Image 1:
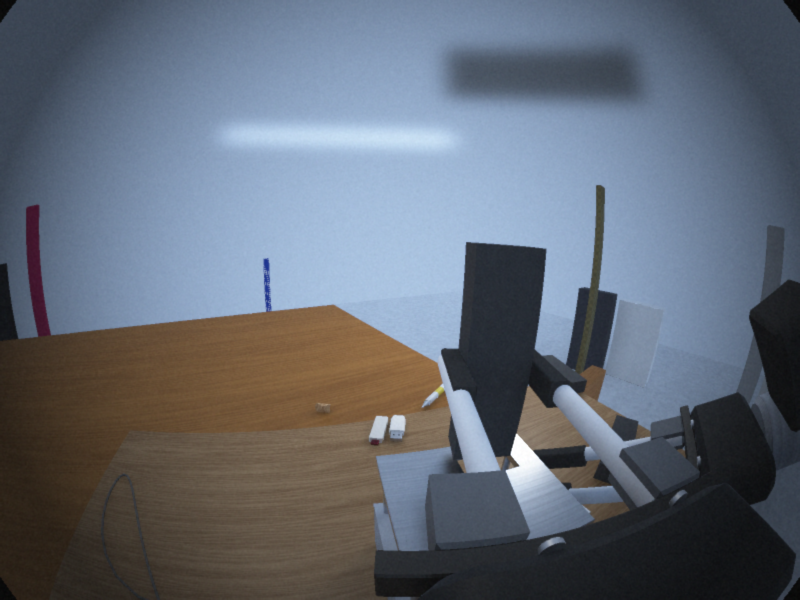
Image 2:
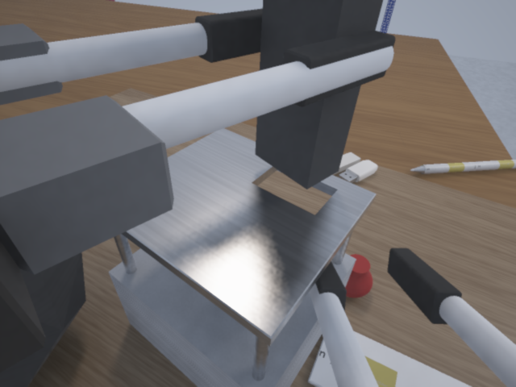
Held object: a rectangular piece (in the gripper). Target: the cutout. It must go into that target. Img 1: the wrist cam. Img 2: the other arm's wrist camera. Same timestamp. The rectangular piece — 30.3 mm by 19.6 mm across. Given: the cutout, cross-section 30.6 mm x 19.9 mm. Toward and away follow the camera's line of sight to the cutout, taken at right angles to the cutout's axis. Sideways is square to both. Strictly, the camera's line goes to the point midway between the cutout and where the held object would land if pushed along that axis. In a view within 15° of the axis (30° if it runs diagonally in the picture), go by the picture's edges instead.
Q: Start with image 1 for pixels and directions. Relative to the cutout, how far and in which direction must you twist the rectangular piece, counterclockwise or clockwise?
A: Twist it 12° counterclockwise.
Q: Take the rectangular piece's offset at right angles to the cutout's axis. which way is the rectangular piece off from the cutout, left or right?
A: left
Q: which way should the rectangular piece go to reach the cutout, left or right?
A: right
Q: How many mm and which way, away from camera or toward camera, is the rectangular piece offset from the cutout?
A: 2.7 mm away from the camera.
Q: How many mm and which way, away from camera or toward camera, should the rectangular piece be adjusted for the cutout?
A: 2.7 mm toward the camera.
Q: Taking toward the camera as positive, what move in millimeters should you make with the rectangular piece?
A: 2.7 mm
